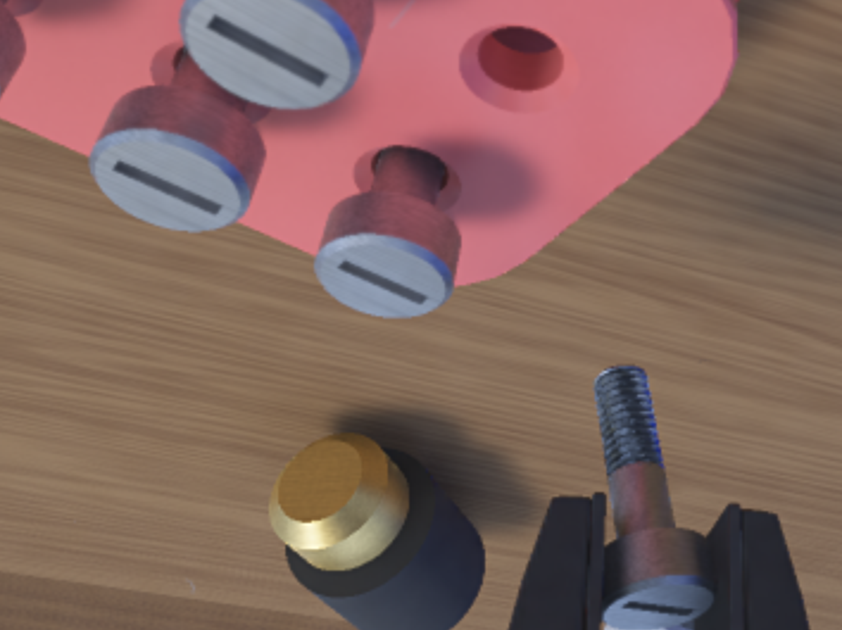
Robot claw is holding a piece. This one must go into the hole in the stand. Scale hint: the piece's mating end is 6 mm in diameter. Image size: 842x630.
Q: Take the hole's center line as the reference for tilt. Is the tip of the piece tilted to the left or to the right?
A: The tip is tilted to the left.
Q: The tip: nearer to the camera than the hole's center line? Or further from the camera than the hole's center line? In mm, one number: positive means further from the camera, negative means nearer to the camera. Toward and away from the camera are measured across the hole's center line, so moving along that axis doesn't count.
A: +39.4
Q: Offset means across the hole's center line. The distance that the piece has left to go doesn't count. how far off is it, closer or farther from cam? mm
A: farther, 39.4 mm
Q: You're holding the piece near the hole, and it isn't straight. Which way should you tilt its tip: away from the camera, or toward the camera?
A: toward
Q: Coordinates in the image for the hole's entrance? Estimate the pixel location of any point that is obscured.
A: (519, 70)
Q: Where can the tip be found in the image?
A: (620, 379)
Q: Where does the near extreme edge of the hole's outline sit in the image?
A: (519, 37)
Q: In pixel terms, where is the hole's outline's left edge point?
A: (475, 65)
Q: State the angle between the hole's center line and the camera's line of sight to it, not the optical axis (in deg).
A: 43.2°
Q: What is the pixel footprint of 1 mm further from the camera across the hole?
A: 9.3
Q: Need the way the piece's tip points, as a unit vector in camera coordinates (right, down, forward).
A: [-0.18, -0.74, 0.65]
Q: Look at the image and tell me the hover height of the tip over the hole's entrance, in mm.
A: 3.8 mm
